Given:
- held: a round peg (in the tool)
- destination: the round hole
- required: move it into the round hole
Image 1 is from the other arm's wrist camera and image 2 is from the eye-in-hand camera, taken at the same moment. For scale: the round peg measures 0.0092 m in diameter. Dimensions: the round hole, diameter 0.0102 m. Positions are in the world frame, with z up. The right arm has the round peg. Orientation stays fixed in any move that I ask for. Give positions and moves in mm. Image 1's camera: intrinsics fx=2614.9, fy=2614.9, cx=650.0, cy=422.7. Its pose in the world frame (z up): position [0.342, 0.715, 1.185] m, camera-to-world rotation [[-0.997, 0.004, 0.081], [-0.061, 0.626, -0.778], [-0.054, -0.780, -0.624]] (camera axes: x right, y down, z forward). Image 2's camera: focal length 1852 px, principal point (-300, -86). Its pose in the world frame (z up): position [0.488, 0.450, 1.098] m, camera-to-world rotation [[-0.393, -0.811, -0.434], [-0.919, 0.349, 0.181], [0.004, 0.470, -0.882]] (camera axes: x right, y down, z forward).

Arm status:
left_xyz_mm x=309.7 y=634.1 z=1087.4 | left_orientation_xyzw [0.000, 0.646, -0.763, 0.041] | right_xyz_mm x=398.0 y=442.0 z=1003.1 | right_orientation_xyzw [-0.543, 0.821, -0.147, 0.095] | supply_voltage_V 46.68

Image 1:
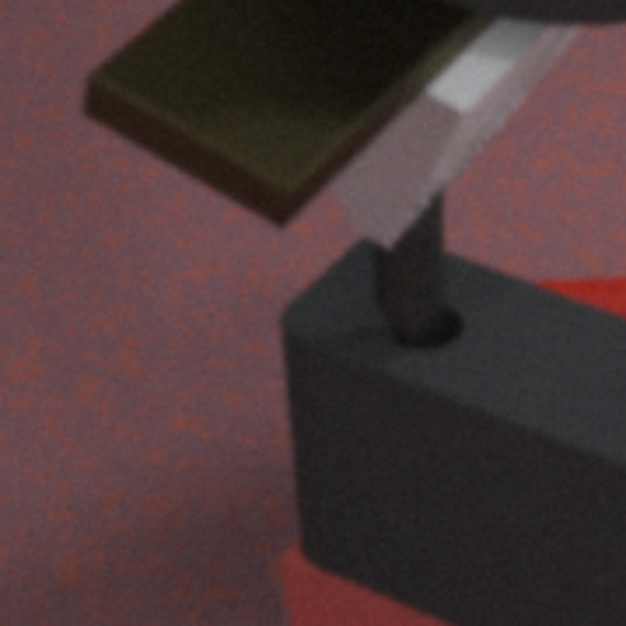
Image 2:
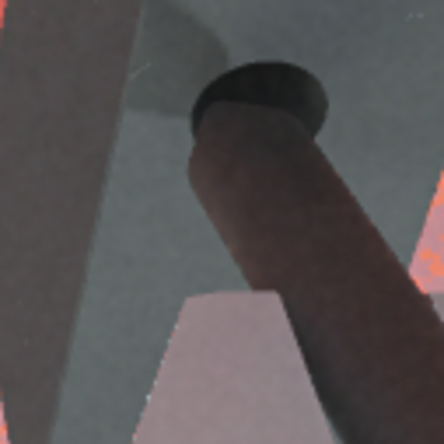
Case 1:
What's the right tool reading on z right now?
1003.1 mm
